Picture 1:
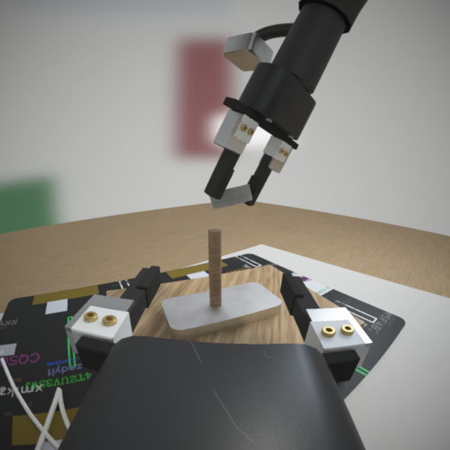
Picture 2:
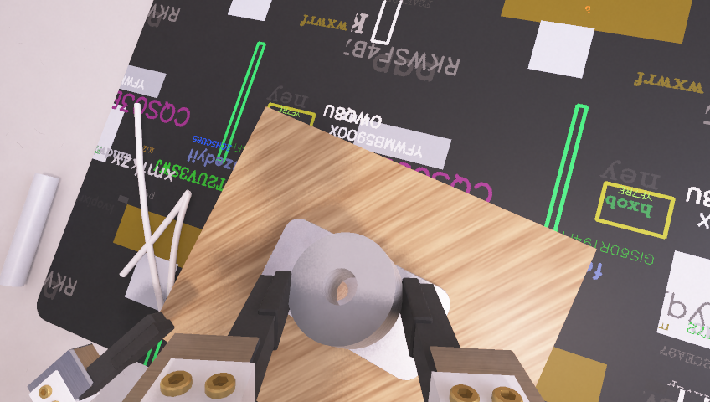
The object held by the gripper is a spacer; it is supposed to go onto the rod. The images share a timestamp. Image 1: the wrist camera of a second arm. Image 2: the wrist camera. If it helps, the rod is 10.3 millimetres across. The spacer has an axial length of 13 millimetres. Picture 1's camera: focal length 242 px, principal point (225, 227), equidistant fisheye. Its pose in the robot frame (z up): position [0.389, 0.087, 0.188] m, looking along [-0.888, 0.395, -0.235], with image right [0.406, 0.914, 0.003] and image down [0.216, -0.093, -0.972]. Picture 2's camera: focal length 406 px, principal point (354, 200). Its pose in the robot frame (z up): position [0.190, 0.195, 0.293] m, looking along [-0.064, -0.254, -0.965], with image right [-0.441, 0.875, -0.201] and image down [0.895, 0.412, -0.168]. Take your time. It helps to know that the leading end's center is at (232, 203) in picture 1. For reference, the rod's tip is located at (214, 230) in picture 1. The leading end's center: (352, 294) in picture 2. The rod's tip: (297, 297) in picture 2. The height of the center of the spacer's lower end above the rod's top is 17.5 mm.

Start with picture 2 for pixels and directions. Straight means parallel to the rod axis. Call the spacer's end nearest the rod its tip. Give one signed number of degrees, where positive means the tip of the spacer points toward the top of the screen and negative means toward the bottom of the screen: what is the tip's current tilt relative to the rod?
-14

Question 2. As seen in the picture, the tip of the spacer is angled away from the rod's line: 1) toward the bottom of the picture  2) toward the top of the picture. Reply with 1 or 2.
1

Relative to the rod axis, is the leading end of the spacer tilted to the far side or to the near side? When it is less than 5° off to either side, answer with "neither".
neither

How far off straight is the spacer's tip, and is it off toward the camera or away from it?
3°, toward the camera

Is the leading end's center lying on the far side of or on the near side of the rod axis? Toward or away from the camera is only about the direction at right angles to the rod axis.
Near side
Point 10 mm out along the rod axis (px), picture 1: (214, 217)
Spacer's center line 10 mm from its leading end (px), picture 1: (229, 192)
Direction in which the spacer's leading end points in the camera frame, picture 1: [0.23, 0.96, 0.16]
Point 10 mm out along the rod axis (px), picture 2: (288, 299)
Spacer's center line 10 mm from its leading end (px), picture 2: (342, 288)
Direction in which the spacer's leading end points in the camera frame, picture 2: [0.29, 0.38, 0.88]
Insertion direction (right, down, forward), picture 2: [0.20, 0.17, 0.97]
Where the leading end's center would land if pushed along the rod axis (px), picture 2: (362, 291)
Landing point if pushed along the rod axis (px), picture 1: (232, 224)
